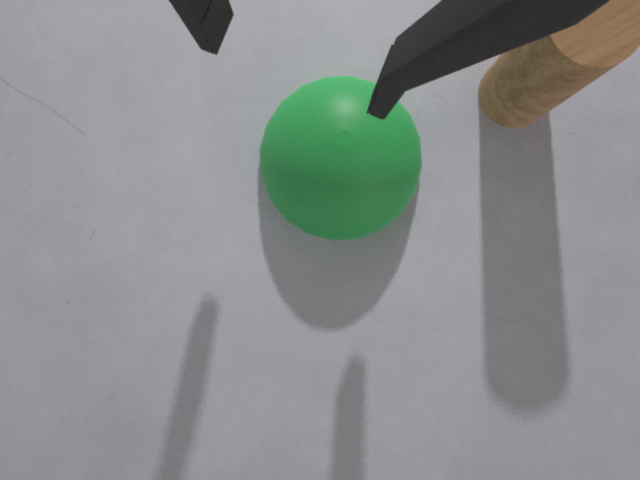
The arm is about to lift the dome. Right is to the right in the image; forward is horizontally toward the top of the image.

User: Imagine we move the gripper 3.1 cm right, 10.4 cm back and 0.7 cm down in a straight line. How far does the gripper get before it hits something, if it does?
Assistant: All the way
